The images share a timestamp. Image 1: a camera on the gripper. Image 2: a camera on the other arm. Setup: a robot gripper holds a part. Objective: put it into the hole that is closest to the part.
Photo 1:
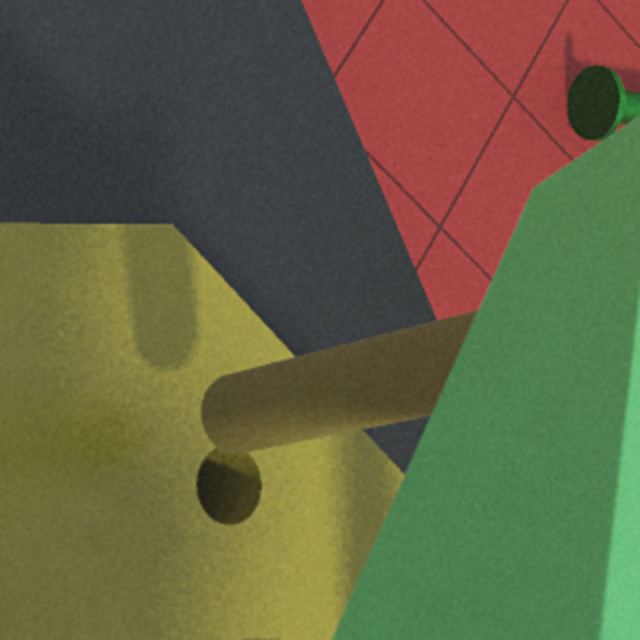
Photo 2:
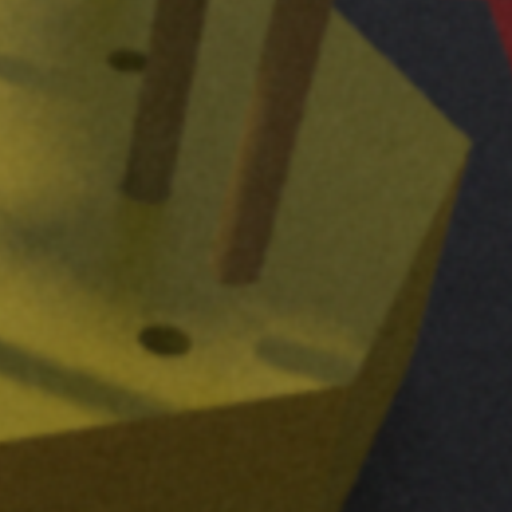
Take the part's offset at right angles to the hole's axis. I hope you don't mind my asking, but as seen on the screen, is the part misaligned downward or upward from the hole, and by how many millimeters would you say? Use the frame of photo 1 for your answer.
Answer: Upward, 5 mm

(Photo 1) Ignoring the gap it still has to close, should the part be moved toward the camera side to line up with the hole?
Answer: No

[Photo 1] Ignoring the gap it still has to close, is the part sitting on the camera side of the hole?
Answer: Yes

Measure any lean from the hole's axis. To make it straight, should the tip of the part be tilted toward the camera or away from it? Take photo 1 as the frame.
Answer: The tip should be tilted 1.9° toward the camera.

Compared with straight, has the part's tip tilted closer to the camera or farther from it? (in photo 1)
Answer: Farther from the camera.
